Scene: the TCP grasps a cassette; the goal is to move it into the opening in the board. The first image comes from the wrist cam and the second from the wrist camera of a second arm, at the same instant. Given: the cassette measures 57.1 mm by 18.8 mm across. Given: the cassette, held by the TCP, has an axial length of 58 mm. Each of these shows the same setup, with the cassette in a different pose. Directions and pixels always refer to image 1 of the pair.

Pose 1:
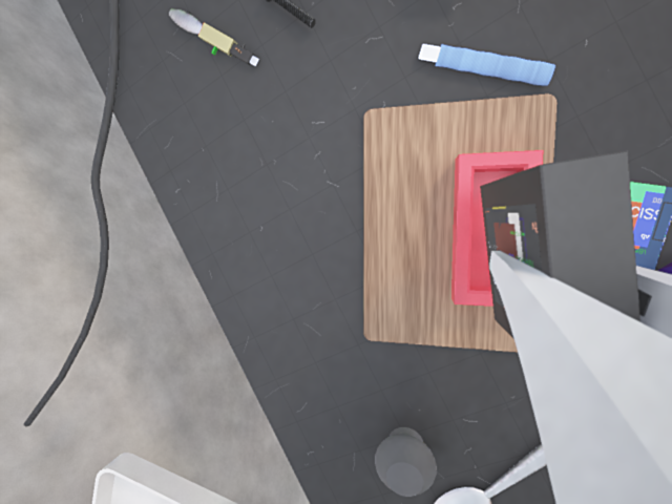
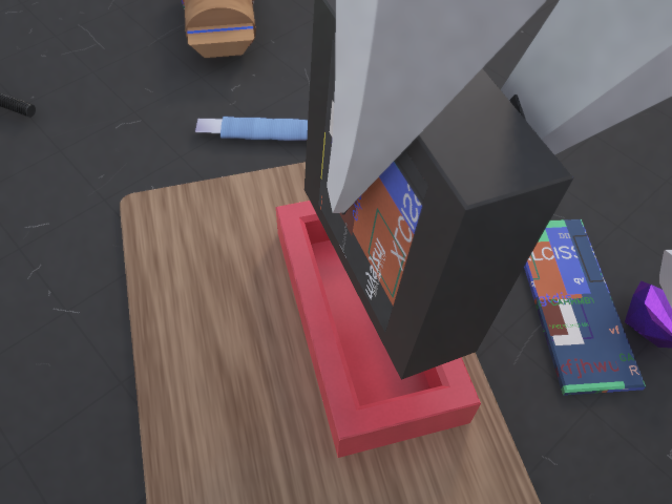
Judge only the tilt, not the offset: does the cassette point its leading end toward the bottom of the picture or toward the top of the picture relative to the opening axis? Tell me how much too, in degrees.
0°
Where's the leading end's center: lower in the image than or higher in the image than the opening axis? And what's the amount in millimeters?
7.2 mm lower
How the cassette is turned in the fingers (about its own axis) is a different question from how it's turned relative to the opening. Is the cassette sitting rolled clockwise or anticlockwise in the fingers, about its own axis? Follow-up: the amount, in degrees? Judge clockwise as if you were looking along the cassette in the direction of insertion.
8° anticlockwise
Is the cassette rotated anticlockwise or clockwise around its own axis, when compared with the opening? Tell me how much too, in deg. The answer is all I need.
8° anticlockwise
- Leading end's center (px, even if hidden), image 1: (510, 250)
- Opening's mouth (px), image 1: (496, 231)
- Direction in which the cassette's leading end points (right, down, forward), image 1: [0.17, -0.11, 0.98]

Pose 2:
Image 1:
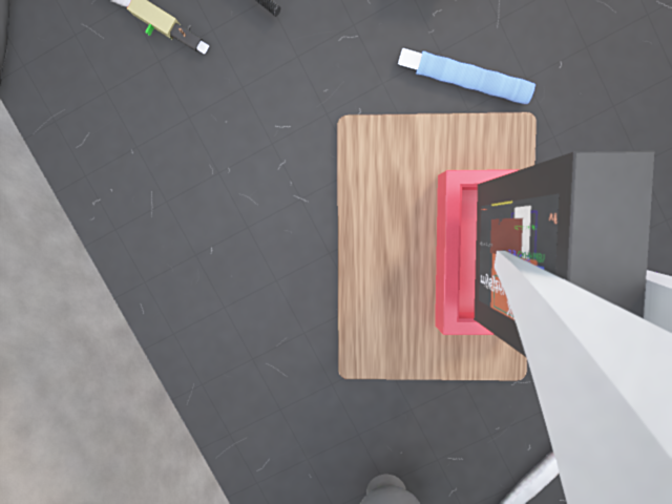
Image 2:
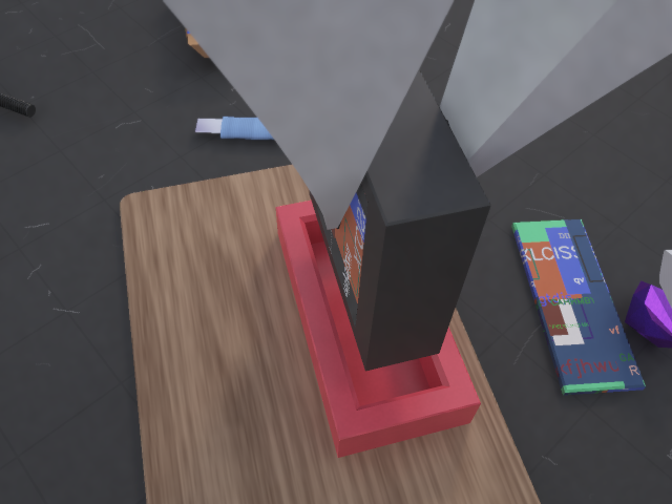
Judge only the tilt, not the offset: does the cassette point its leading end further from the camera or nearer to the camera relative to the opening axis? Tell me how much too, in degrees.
0°
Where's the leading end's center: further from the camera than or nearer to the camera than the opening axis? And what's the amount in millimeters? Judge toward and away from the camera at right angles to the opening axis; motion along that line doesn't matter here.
0.4 mm nearer
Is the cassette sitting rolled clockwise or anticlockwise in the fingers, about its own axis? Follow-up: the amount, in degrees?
0°
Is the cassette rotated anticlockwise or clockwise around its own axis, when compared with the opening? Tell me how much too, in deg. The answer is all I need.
0°
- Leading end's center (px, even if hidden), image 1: (497, 252)
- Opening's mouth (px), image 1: (486, 254)
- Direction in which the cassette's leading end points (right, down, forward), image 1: [0.03, -0.07, 1.00]
